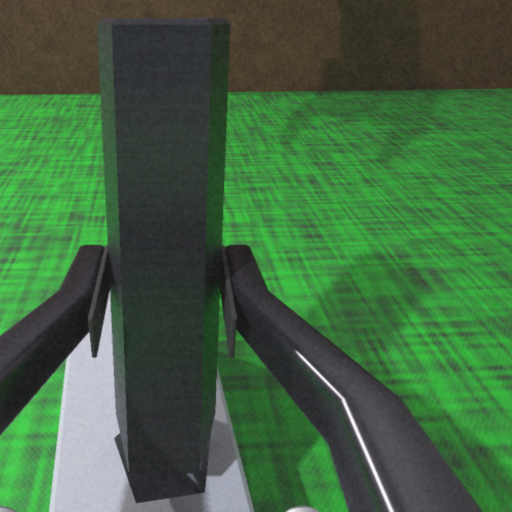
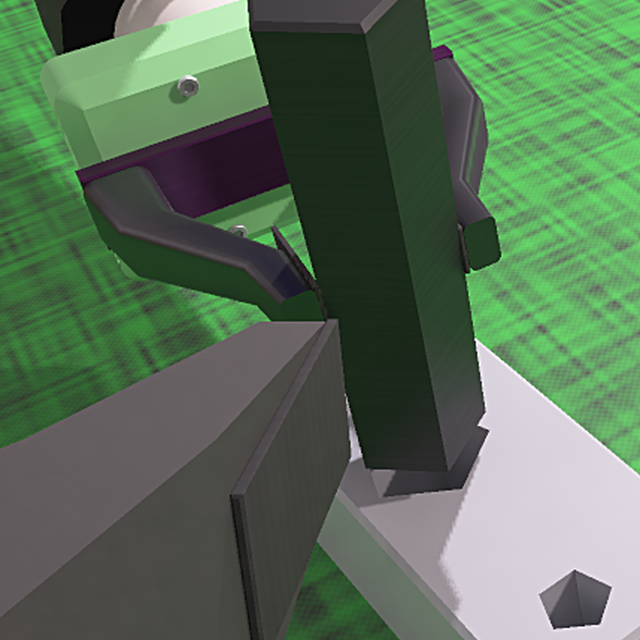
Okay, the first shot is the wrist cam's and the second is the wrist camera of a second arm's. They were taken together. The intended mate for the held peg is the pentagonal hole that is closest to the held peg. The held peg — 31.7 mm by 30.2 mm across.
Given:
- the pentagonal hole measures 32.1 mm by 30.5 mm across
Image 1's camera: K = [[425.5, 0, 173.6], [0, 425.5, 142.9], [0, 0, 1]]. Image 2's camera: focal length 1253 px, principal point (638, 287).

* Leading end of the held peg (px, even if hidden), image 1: (165, 431)
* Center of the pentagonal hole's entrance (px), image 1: (165, 448)
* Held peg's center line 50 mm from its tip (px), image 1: (164, 291)
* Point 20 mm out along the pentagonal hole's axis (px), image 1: (164, 405)
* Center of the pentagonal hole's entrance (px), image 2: (424, 451)
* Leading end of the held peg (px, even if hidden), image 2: (418, 428)
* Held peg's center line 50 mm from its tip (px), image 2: (387, 279)
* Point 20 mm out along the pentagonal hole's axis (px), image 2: (409, 392)
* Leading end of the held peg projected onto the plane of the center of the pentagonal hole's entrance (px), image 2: (424, 452)
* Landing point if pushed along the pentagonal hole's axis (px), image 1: (165, 447)
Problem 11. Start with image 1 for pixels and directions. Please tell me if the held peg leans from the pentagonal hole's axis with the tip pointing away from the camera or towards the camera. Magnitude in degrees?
Towards, 7°
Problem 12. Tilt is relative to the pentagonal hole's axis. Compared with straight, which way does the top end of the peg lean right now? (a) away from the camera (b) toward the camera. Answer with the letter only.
a
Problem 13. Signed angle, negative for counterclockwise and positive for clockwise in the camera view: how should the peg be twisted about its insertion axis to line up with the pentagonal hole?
-8°
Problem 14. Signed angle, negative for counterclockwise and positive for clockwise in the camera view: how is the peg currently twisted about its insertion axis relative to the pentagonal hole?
8°
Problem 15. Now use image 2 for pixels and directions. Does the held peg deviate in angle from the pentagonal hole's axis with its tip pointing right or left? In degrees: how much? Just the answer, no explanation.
Left, 2°
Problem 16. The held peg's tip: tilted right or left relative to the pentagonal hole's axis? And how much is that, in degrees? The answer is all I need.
Left, 2°
